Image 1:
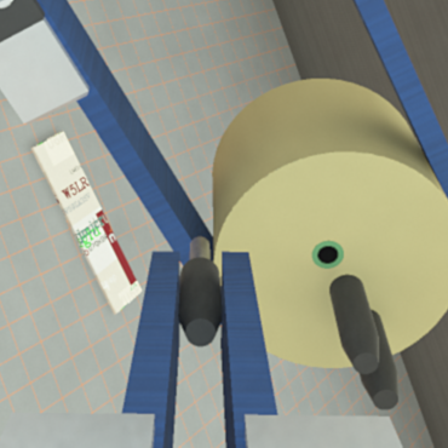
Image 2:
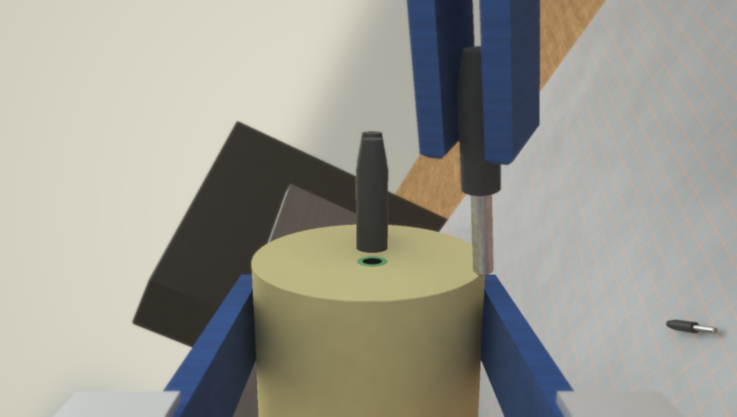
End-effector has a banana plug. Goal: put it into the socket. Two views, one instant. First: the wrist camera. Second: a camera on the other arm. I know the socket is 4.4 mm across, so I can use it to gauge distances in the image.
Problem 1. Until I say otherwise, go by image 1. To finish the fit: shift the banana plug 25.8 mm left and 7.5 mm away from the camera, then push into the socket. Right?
Not yet. That move goes the wrong way. Swing the banana plug's tail end 11 degrees away from the camera, pivoting on its tip. Move the banana plug 25.8 mm right and 7.5 mm away from the camera. Then slide it straight in.
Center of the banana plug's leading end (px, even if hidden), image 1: (199, 245)
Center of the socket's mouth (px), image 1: (327, 254)
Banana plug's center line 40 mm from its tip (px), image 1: (200, 323)
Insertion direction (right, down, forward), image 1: [0.02, -0.41, 0.91]
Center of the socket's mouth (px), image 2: (372, 261)
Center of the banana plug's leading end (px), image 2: (483, 272)
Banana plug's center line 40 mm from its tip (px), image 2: (477, 70)
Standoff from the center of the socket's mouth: 3.3 mm
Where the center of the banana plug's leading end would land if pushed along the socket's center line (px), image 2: (482, 287)
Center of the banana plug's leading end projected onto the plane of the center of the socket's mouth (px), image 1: (199, 237)

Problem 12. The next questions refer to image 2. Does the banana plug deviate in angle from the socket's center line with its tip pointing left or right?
Right

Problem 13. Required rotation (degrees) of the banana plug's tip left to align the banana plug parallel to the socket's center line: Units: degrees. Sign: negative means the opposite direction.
+5
